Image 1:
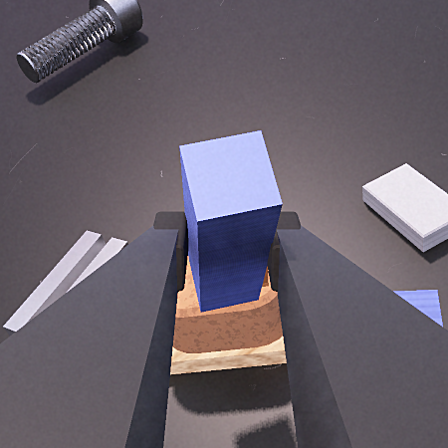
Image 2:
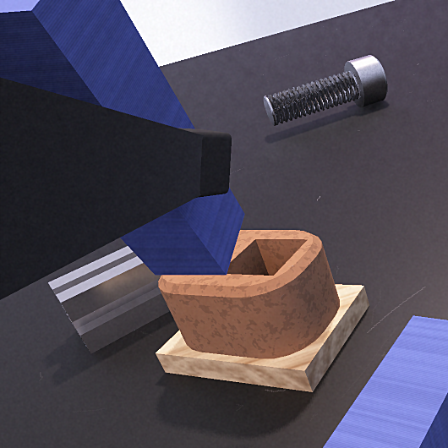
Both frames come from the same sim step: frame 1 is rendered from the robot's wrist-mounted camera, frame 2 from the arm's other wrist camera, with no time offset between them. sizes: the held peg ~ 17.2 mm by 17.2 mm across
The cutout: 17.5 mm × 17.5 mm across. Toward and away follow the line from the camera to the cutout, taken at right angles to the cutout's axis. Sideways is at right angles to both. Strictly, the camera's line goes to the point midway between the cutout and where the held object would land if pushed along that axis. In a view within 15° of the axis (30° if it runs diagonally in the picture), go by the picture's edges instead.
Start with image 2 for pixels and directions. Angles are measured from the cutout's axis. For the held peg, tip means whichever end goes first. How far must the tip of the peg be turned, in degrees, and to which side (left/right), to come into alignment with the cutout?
7.6 degrees, left
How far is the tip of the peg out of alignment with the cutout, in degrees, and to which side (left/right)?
7.6 degrees, right
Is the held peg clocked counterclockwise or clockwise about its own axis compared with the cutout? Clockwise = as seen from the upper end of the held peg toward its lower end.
Counterclockwise
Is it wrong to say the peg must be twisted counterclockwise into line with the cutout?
Yes
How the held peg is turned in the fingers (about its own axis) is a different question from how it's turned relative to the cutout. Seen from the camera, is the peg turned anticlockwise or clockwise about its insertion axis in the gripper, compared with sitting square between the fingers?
Anticlockwise
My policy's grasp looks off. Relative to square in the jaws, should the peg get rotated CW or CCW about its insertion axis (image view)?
CW
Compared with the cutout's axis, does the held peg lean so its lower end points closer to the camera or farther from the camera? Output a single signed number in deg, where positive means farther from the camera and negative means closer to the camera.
25.6
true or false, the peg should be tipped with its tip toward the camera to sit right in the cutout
true
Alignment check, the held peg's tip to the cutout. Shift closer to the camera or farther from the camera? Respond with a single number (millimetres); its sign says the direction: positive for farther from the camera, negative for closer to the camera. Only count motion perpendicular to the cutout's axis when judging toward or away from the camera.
8.5
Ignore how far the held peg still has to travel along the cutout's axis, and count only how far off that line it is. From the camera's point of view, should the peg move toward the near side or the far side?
Toward the far side.
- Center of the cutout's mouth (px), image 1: (241, 268)
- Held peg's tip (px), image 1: (223, 278)
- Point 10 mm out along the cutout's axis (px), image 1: (235, 247)
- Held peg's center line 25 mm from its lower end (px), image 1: (225, 248)
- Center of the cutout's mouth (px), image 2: (263, 256)
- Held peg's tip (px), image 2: (201, 243)
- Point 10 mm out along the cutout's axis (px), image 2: (251, 223)
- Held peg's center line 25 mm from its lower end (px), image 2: (149, 173)
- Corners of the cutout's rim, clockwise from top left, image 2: (217, 273), (255, 239), (307, 239), (273, 275)
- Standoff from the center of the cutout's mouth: 12.9 mm
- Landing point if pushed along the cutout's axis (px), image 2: (220, 288)
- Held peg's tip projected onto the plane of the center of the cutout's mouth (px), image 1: (231, 306)
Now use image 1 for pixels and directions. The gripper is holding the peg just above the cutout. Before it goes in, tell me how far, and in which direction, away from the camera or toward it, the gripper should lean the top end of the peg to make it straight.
25.7 degrees, away from the camera
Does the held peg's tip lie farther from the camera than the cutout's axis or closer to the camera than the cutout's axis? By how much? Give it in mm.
14.1 mm closer
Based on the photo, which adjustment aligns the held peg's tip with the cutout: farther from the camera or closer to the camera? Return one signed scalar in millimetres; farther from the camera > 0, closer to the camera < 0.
14.1
